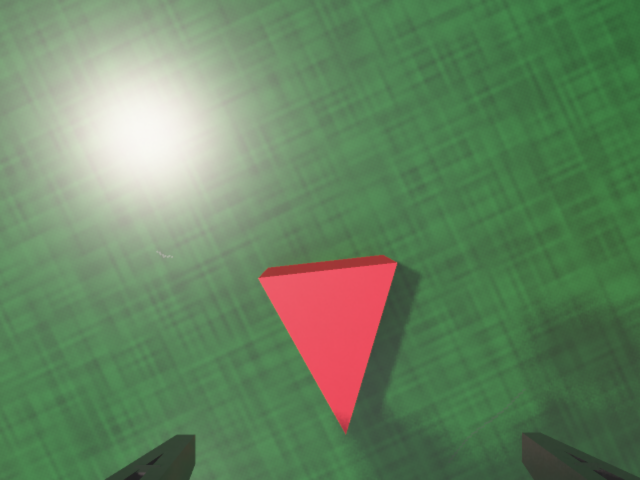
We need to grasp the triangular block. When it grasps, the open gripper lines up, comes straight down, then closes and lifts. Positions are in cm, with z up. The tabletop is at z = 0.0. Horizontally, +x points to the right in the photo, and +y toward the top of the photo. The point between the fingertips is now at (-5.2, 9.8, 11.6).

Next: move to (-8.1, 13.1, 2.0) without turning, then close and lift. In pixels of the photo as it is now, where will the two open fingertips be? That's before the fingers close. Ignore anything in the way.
(172, 272) and (367, 271)

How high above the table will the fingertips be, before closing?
2.0 cm

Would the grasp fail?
Yes

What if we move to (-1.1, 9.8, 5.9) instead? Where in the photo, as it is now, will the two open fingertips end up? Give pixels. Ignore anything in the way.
(354, 381) and (586, 380)

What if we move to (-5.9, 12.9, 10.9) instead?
(173, 311) and (486, 310)

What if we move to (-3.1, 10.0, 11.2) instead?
(288, 431) and (605, 429)

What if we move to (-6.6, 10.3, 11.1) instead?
(142, 420) and (459, 418)
